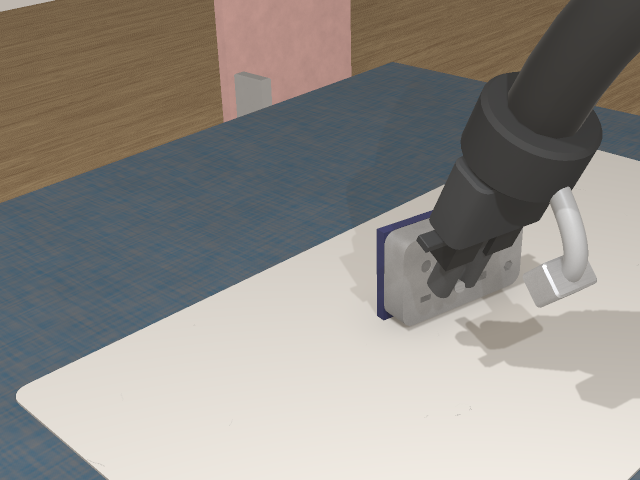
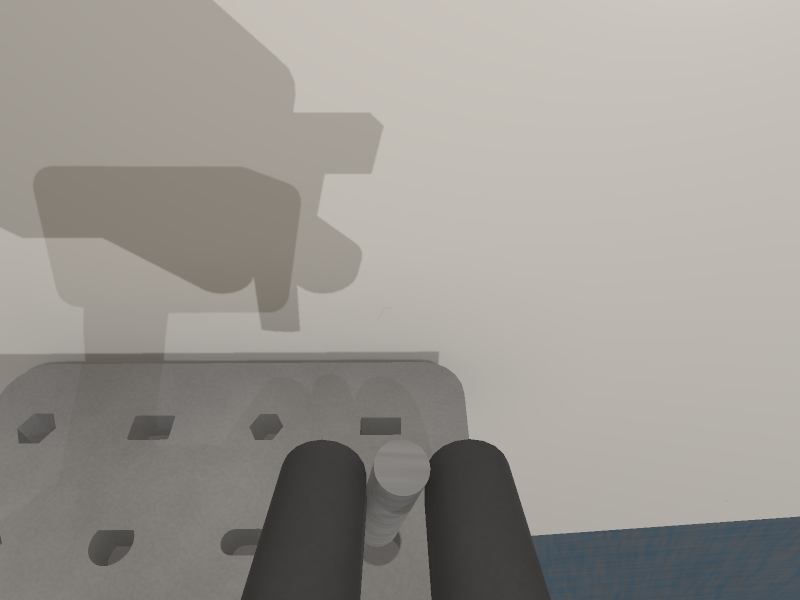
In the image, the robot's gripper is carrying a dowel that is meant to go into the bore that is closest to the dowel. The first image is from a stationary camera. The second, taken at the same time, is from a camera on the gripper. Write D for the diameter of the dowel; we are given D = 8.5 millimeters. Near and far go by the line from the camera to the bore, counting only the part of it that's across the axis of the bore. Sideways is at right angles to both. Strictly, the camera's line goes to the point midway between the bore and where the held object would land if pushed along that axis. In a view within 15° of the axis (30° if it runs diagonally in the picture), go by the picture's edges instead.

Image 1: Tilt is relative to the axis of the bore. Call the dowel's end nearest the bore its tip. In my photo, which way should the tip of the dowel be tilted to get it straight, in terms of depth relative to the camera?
Toward the camera
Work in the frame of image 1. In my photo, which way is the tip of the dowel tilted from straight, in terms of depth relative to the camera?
Away from the camera
